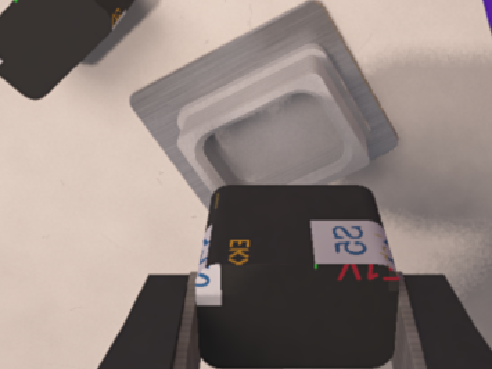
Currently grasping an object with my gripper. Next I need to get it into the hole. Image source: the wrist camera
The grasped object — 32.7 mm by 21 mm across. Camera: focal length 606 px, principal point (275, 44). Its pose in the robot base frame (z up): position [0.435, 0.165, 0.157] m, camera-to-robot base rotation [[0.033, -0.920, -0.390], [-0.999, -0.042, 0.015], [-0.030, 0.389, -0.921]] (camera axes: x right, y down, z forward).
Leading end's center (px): (292, 230)
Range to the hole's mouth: 16.7 cm
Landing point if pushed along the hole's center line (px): (293, 123)
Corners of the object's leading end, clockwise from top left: (209, 184), (376, 184), (371, 274), (212, 274)
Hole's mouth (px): (273, 152)
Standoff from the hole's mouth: 42.1 mm
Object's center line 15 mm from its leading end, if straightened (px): (292, 286)

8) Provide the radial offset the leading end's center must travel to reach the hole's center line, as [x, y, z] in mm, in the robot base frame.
[-9.2, 5.0, 0.0]
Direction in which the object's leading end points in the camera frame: [0.00, -0.30, 0.95]

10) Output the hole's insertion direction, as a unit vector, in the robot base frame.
[0.00, 0.00, -1.00]
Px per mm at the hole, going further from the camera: 3.1

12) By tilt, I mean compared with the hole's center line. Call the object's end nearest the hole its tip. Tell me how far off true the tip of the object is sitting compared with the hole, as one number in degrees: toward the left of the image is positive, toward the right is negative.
2°
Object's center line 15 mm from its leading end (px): (295, 280)

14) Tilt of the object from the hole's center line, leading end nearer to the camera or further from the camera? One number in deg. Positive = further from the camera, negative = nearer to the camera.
6

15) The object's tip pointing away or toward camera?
away

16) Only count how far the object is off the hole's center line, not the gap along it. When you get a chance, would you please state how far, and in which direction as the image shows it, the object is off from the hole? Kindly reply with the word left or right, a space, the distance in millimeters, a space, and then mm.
right 5.1 mm

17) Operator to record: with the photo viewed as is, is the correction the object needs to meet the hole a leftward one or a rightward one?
Leftward

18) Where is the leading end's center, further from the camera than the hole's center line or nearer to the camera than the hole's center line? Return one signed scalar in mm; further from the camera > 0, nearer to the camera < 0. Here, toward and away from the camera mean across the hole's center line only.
-9.1

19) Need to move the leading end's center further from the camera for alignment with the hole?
Yes

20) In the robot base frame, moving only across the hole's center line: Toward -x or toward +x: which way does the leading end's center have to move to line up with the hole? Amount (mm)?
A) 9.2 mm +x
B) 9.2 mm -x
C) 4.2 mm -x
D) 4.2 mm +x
B
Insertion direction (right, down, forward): [0.03, -0.39, 0.92]

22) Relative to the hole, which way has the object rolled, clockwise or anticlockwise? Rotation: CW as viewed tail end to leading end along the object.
Clockwise

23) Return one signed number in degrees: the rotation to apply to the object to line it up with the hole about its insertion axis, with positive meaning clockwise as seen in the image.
-30

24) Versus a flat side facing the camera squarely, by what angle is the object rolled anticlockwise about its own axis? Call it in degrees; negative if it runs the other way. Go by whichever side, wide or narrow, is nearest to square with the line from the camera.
-3
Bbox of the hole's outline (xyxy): [194, 89, 352, 209]
